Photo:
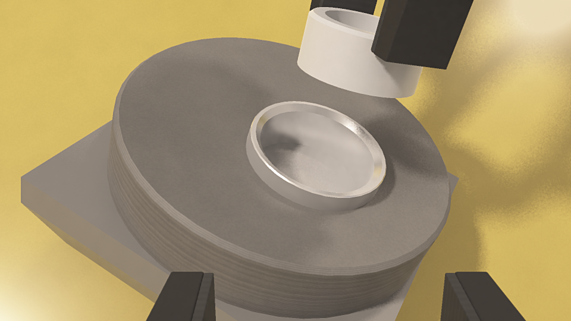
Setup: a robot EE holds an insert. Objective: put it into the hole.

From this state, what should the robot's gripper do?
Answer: Swing the insert's tail end 8.1° right and 14.5° to the near side, pivoting on its leading end. Shift the insert 2 mm left. Then push it straight in.
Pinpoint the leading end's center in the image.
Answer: (356, 75)
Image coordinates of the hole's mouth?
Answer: (320, 144)
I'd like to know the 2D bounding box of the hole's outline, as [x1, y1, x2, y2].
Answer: [262, 107, 376, 188]
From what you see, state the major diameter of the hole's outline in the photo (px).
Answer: 121 px
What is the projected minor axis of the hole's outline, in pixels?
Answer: 71 px
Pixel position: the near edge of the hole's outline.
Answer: (304, 180)
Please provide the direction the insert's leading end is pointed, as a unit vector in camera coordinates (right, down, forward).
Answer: [-0.21, 0.89, 0.40]
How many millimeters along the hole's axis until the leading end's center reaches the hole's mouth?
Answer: 29 mm
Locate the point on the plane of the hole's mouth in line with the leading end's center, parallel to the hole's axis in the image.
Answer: (325, 145)
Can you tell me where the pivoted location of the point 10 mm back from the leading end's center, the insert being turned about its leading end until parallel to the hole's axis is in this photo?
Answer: (368, 47)
